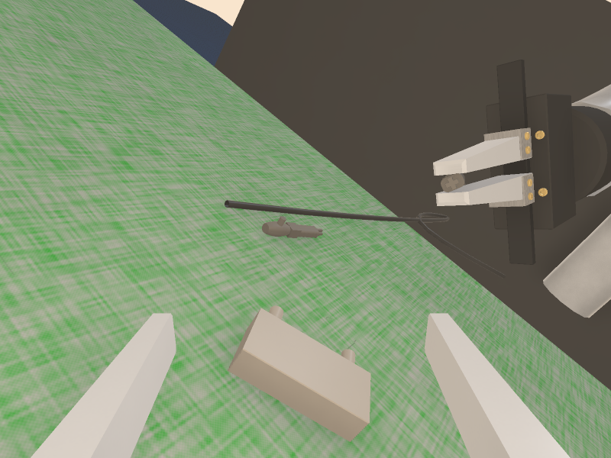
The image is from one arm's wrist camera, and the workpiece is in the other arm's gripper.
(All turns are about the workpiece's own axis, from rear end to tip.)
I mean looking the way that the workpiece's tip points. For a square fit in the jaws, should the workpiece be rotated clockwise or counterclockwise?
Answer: Counterclockwise
